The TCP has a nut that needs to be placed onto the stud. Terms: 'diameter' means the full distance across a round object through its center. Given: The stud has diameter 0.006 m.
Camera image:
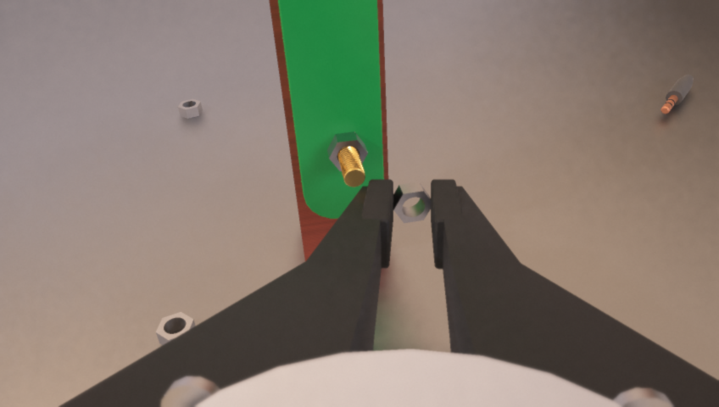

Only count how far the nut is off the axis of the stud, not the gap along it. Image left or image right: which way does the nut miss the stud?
Image right
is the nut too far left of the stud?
no
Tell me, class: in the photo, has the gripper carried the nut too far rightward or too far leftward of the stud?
It has carried it too far rightward.
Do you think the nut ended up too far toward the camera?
No
